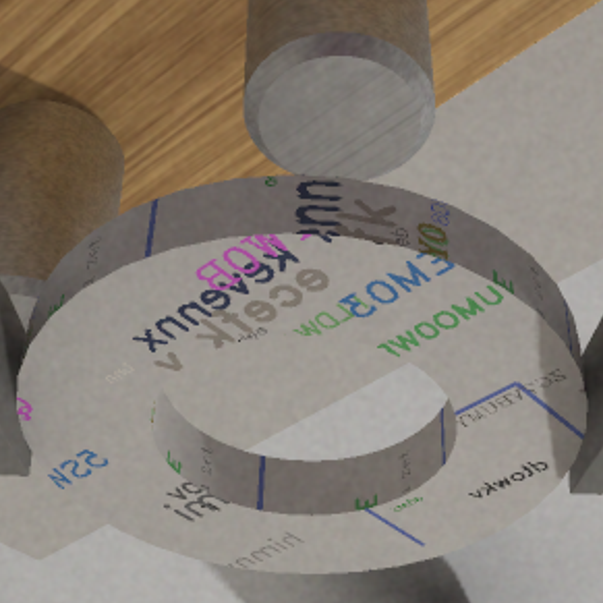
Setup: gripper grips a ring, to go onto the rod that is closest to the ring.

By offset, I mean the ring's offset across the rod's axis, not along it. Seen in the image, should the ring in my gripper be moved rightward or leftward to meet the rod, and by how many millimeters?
Rightward, 4.2 mm
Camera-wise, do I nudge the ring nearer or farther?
nearer
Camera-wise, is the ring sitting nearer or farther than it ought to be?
farther
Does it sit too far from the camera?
Yes.
